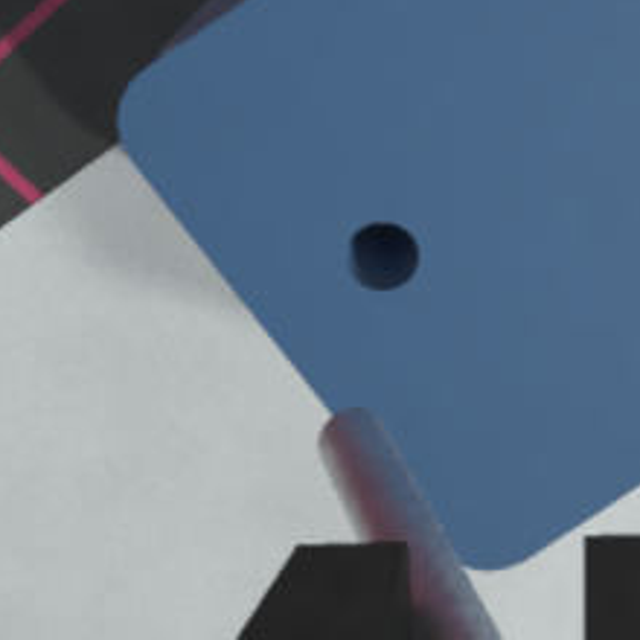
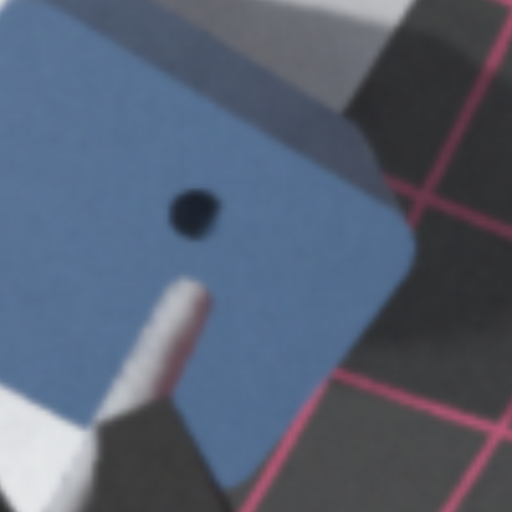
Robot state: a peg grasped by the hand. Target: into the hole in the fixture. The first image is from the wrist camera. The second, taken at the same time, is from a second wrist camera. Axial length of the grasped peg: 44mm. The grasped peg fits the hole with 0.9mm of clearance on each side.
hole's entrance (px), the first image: (382, 256)
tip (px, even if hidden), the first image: (350, 437)
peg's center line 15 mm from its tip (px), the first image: (401, 539)
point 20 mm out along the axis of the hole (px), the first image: (360, 353)
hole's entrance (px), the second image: (196, 214)
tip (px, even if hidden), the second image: (189, 299)
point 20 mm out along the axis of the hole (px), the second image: (199, 285)
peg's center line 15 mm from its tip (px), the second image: (141, 393)
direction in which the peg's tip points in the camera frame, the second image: [0.29, -0.33, 0.90]
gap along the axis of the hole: 28.3 mm
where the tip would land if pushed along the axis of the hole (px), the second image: (187, 196)
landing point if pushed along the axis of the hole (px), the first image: (383, 283)
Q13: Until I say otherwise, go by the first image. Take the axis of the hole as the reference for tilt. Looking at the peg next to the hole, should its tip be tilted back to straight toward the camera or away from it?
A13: Its tip should be tilted back toward the camera.
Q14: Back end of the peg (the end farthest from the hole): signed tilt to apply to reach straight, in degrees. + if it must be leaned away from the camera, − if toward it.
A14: 6°
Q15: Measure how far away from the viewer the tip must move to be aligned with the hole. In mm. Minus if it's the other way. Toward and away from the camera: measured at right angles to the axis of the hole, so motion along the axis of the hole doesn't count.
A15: -2.6
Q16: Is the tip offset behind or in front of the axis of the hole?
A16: behind
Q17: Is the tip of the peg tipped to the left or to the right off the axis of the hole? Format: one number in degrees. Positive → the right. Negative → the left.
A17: -18
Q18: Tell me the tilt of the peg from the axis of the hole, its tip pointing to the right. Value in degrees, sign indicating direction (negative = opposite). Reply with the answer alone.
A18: -18
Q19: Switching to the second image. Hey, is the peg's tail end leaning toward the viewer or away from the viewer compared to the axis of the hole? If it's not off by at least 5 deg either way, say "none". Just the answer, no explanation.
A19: away
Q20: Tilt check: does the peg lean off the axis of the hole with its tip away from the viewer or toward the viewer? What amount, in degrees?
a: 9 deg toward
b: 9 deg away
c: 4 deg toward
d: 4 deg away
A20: a
